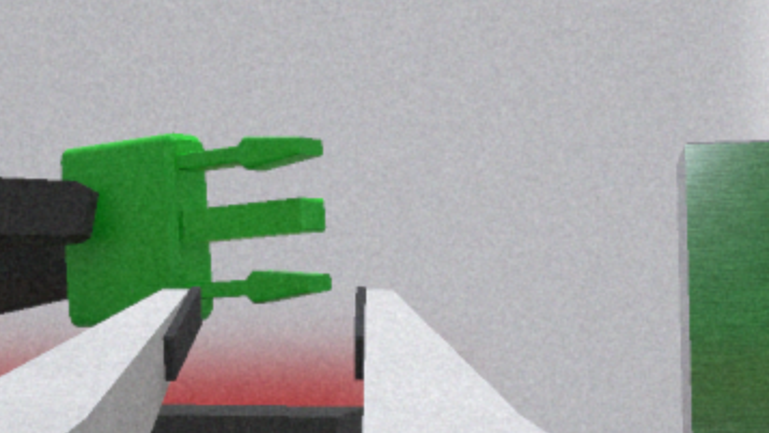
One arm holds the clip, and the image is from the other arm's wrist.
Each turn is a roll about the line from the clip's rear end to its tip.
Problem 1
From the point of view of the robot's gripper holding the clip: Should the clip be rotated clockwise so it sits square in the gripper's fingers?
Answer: No
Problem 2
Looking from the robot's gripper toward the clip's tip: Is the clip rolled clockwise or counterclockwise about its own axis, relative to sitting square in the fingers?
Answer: Clockwise
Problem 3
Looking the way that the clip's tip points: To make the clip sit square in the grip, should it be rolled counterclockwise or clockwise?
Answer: Counterclockwise
